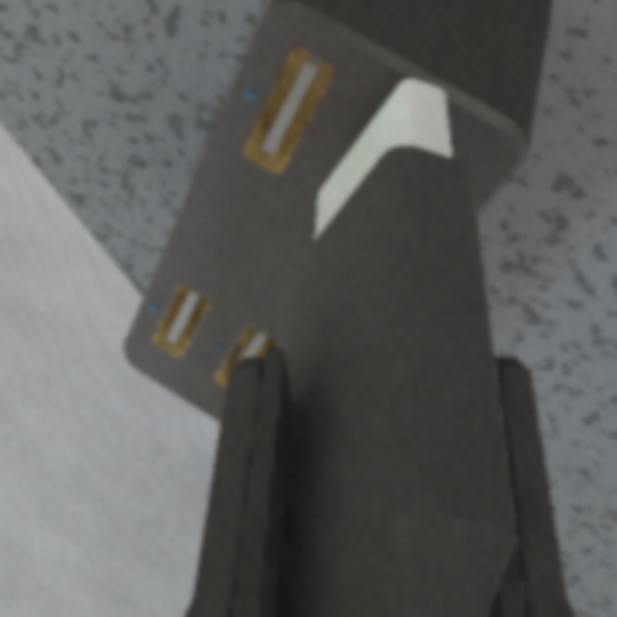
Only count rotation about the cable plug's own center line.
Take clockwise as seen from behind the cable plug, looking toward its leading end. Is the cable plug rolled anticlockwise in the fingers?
No
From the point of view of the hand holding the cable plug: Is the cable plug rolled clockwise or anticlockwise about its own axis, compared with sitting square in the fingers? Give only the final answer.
Clockwise
